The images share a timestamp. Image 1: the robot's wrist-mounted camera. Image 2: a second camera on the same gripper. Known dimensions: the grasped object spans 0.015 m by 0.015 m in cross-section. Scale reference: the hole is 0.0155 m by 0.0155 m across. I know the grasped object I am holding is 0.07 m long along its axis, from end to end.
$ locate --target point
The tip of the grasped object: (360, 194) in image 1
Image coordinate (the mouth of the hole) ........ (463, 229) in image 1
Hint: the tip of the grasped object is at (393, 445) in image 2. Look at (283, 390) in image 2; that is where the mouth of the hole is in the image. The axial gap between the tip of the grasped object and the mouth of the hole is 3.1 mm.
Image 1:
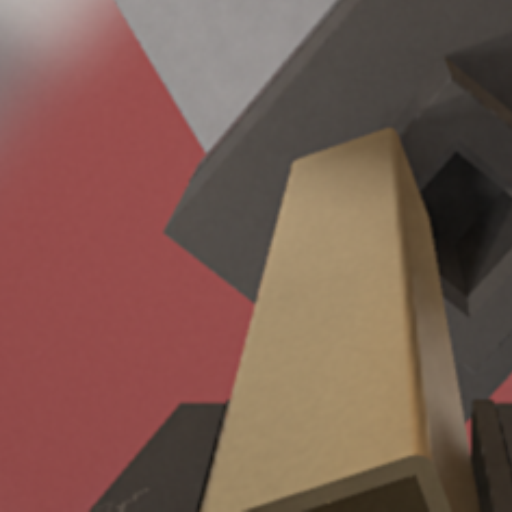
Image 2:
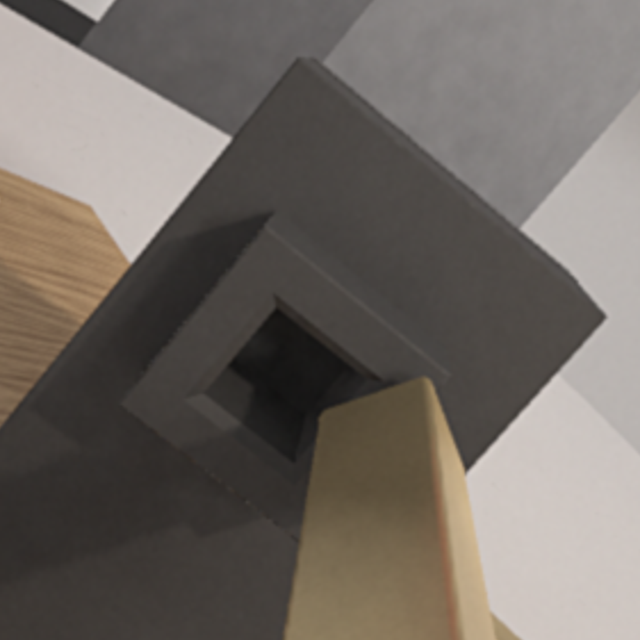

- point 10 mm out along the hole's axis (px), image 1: (471, 260)
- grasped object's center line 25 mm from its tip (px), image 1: (359, 273)
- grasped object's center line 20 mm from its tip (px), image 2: (394, 521)
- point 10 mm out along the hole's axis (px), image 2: (274, 418)
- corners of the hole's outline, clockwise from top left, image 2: (274, 309), (367, 383), (292, 469), (200, 397)
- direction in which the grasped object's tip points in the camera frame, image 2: [-0.01, -0.20, 0.98]
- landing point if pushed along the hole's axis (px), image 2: (393, 436)
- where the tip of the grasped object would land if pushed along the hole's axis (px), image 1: (361, 186)

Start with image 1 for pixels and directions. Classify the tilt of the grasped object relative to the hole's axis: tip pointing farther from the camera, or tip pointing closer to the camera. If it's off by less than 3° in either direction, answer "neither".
neither

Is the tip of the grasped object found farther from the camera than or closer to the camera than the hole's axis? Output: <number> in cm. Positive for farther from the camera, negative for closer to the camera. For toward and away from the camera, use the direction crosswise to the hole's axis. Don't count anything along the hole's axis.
-0.83

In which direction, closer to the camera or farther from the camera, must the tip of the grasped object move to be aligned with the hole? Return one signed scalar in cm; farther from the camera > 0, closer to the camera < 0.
0.83

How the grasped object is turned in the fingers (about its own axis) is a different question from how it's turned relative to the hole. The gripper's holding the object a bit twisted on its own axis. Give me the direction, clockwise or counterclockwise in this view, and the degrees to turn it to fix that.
Clockwise, 20°

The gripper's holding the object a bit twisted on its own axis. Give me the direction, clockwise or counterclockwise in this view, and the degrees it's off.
Counterclockwise, 20°

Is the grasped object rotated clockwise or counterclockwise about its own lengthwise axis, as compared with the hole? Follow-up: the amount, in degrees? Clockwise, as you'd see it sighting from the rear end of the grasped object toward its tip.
30° clockwise

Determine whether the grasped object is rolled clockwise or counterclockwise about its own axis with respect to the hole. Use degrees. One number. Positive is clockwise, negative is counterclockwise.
30

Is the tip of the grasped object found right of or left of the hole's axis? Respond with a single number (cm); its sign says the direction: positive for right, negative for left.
-1.33

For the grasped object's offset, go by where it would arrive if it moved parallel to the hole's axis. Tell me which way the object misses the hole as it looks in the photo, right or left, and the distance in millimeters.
Left, 13.3 millimeters
